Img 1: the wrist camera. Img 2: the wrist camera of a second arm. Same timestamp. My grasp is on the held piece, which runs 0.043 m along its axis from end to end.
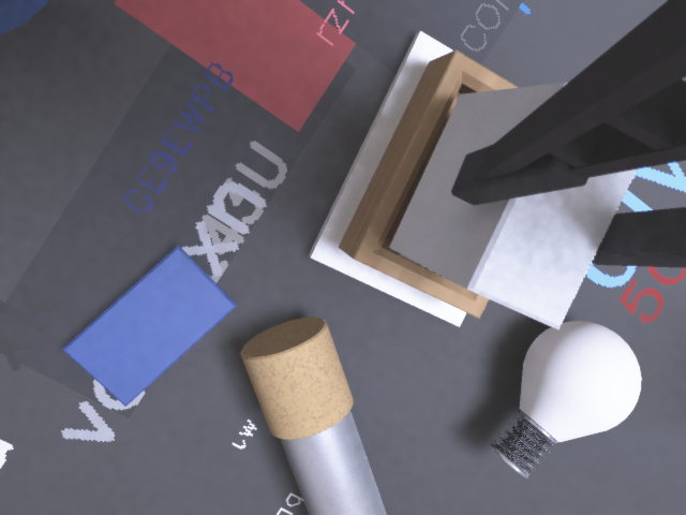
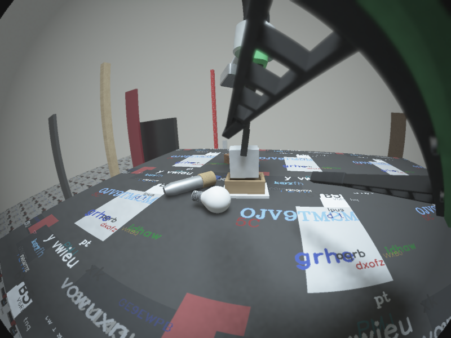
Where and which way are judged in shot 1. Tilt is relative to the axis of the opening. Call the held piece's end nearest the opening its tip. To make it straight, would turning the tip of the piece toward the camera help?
No

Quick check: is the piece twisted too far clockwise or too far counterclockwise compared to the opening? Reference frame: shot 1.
counterclockwise

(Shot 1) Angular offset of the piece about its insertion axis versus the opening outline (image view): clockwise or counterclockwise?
counterclockwise

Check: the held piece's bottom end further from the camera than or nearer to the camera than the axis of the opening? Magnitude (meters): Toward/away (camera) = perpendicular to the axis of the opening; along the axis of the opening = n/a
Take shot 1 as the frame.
nearer, 0.003 m

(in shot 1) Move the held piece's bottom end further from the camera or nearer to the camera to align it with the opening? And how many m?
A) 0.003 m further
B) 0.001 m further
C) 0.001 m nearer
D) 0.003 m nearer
A

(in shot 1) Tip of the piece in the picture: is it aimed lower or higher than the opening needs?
higher

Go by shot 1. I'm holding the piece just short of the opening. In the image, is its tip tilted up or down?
Up
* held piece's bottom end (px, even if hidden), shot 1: (459, 190)
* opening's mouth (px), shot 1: (468, 189)
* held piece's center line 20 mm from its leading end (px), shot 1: (501, 198)
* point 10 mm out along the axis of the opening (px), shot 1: (485, 192)
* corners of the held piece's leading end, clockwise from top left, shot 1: (460, 99), (525, 136), (459, 275), (392, 245)
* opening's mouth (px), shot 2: (245, 176)
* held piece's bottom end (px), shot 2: (244, 175)
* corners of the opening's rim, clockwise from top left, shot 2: (231, 173), (260, 173), (261, 179), (229, 179)
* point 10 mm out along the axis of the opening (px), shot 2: (245, 170)
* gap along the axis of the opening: 0.001 m
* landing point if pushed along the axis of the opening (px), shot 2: (244, 175)
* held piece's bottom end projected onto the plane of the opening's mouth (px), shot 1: (458, 189)
